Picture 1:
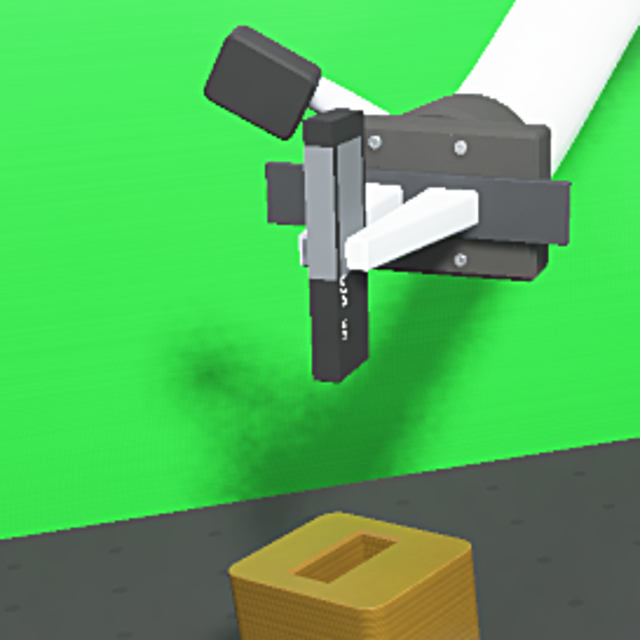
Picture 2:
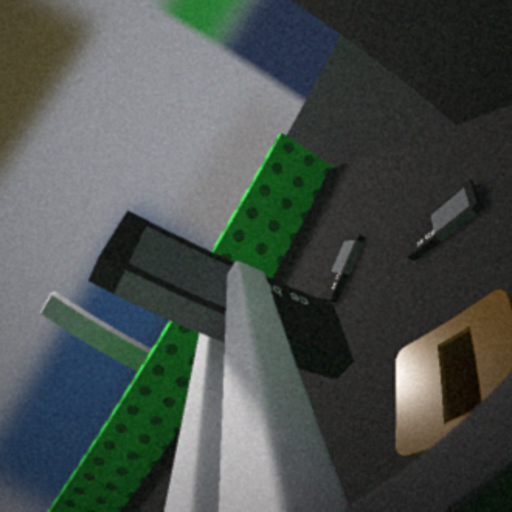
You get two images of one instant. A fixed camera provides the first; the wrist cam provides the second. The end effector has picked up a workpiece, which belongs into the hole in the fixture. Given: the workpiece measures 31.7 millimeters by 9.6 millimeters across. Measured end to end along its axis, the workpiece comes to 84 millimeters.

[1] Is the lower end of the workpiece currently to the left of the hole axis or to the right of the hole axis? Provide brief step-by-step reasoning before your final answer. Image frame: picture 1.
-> Tip at (341, 369), hole at (345, 555)
Gap along the axis ≈ 69.3 mm
Pushed straight in, it lands at (364, 552)
Its miss has a component of 19.5 px right
Scale that way ≈ 2.77 px/mm
Offset = 19.5 / 2.77 = 7.0 mm
=> right
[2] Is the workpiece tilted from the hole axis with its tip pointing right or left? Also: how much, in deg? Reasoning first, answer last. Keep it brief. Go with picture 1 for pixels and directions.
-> Tip at (341, 369)
50 mm back along its center line: (337, 222)
If it were straight, that would be at (323, 223)
The difference has a component of 13.6 px right
At about 3.07 px/mm, that's 13.6 / 3.07 = 4.4 mm
Its tail end leans asin(4.4 / 50) = 5° that way, so its tip points left
=> left, 5°
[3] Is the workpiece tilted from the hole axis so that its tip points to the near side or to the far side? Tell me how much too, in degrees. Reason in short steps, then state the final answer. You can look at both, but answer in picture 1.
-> If it were straight, the workpiece would be seen about 73° from end-on
It's seen about 74° from end-on
Its tail end leans 74 - 73 = 1° to the far side, so its tip points to the near side
=> near side, 1°
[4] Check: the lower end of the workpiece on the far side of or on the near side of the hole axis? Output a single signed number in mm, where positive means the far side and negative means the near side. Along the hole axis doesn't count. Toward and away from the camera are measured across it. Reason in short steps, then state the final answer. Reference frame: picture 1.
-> Picture 1: tip at (341, 369), hole at (345, 555)
Picture 2: tip at (335, 339), hole at (458, 374)
Let g be the gap along the axis, d the offset away from picture 1's camera, and s the offset to the right in picture 1
s ≈ 7.0 mm
In picture 1 it looks 63.3 mm out along the axis: 0.91 g + 0.41 d = 63.3
In picture 2 it looks 44.7 mm out along the axis: 0.64 g - 0.76 d + 0.07 s = 44.7
Solving: g = 69.4 mm, d = 0.3 mm
=> 0.3
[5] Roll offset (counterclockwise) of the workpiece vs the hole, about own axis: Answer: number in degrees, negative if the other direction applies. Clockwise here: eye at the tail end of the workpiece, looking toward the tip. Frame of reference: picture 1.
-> 21
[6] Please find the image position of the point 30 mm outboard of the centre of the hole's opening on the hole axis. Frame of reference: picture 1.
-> (335, 478)
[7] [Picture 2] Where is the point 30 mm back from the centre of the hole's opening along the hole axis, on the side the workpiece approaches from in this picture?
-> (417, 356)
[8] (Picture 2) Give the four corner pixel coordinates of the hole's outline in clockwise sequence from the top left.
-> (439, 346), (468, 329), (480, 406), (446, 420)
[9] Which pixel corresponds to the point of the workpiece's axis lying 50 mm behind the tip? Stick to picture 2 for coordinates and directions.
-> (207, 289)
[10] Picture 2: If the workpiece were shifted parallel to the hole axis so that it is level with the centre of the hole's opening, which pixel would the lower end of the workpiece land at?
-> (450, 388)
